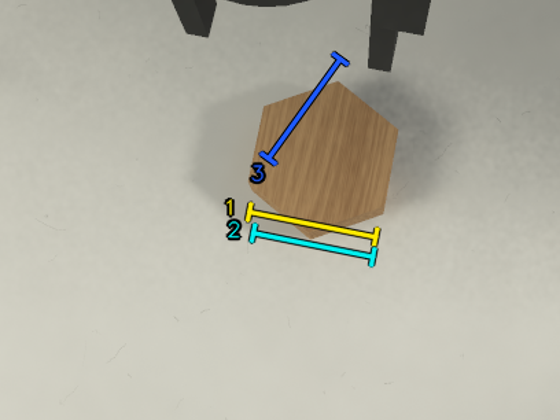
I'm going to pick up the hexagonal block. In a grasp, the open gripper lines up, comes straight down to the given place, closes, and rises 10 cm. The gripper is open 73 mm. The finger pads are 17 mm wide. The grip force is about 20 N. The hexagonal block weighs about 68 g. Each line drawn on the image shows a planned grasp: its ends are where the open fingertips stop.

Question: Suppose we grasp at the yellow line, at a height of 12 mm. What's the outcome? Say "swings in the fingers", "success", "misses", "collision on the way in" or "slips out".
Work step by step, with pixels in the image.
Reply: Open fingertips: (249, 212) and (375, 237)
Way in: clear.
The fingers overlap it by 10 mm from their tips.
They meet a corner or a slope.
That's too steep for friction to hold.
Answer: slips out
